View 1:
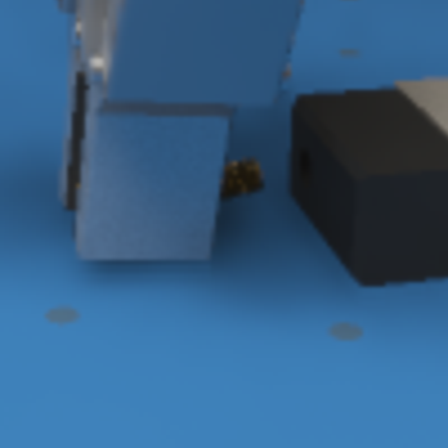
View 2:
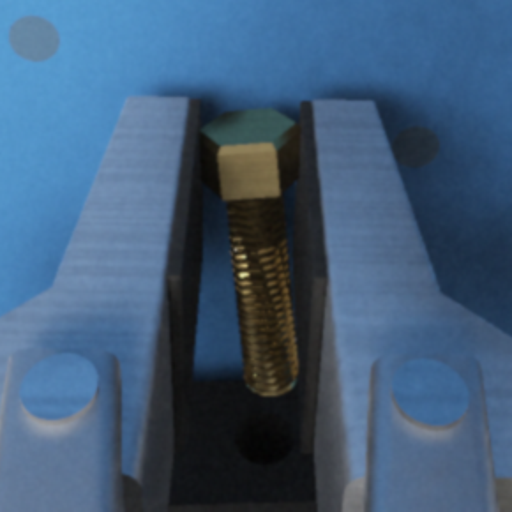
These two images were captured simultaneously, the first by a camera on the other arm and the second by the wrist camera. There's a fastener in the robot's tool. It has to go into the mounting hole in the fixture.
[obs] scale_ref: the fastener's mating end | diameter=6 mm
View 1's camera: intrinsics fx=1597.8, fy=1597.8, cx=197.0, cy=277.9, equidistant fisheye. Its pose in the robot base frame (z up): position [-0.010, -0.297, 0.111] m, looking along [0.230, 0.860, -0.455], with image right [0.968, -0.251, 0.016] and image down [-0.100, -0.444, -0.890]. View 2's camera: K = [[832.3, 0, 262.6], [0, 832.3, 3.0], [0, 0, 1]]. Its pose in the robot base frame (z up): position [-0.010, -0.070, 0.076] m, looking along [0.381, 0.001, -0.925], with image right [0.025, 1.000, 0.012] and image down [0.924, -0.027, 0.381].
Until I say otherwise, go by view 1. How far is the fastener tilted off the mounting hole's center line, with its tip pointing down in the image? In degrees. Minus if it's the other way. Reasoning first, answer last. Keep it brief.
Tip at (257, 174)
10 mm back along its center line: (198, 188)
If it were straight, that would be at (197, 180)
The difference has a component of 8.1 px down in the image
At about 6.26 px/mm, that's 8.1 / 6.26 = 1.3 mm
Its tail end leans asin(1.3 / 10) = 7° that way, so its tip points up in the image
Answer: -7
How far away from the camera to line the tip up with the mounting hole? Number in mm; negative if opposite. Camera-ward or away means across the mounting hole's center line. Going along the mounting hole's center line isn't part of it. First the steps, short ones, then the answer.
View 1: tip at (257, 174), mounting hole at (305, 167)
View 2: tip at (271, 377), mounting hole at (264, 437)
Let g be the gap along the axis, d the offset away from view 1's camera, and s the offset downward in view 1
s ≈ 0.5 mm
In view 1 it looks 7.8 mm out along the axis: 0.95 g + 0.3 d = 7.8
In view 2 it looks 1.0 mm across the axis (right is positive): 0.92 d - 0.4 s = 1.0
Solving: g = 7.8 mm, d = 1.3 mm
Answer: -1.3
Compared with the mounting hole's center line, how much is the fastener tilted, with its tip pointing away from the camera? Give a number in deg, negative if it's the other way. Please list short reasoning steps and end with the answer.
If it were straight, the fastener would be seen about 74° from end-on
It's seen about 74° from end-on
Its tail end leans 74 - 74 = 0°
Answer: 0
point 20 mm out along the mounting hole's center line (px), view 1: (185, 178)
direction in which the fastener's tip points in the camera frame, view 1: [0.95, -0.23, 0.23]
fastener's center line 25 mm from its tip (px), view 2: (251, 165)
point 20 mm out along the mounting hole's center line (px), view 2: (260, 293)
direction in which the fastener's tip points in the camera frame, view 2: [0.08, 0.96, 0.27]
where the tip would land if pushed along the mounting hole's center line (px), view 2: (273, 430)
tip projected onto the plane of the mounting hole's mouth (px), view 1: (303, 170)
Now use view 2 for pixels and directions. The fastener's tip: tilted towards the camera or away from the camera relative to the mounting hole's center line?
towards
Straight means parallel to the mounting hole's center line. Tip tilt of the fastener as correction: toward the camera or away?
As correction, the tip should be tilted 7° away from the camera.
